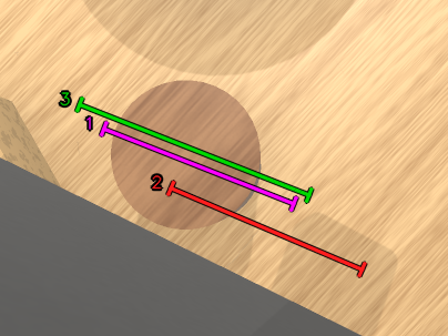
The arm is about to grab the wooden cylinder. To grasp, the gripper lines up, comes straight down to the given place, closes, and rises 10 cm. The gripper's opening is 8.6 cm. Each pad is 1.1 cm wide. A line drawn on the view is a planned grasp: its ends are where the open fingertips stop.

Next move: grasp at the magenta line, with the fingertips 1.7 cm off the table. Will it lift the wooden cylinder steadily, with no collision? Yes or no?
Yes
